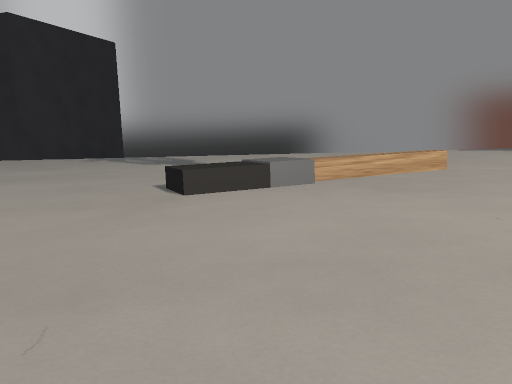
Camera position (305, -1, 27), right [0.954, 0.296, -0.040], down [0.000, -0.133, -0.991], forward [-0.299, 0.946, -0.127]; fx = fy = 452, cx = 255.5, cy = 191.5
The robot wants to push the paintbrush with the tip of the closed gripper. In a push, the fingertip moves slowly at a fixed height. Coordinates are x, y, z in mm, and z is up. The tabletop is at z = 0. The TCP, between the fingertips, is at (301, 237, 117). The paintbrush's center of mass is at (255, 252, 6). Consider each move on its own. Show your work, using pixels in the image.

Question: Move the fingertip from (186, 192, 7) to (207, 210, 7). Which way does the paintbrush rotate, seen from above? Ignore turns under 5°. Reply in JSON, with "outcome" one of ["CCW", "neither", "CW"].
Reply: Center of mass: (304, 169)
Path: (140, 180) to (196, 176)
The line of the push goes through the center of mass.
That leaves almost no lever to turn it.
Answer: {"outcome": "neither"}

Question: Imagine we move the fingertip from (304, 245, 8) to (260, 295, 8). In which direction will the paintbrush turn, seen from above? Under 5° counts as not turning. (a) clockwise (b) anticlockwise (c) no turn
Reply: Center of mass: (304, 169)
Path: (394, 166) to (324, 161)
Looking along the push, its line passes 32 mm right of the center of mass.
Pushing on the right turns it counterclockwise.
Answer: b

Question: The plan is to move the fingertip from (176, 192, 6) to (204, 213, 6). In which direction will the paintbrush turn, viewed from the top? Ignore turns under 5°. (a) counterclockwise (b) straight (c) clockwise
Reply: Center of mass: (304, 169)
Path: (122, 182) to (192, 177)
Looking along the push, its line passes 1 mm right of the center of mass.
That leaves almost no lever to turn it.
Answer: b
